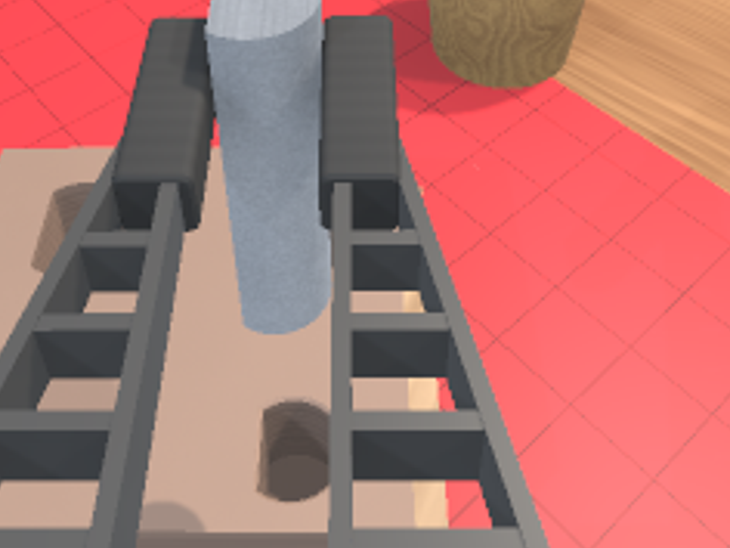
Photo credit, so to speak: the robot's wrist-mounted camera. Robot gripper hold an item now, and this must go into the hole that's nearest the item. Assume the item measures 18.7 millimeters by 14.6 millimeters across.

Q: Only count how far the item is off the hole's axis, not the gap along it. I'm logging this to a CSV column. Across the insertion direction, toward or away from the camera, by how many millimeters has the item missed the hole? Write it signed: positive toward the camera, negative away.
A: -1.0

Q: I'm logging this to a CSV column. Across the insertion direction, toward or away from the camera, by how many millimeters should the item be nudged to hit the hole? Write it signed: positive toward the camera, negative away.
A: 1.0

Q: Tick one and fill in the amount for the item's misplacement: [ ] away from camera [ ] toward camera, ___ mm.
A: Away from camera, 1.0 mm
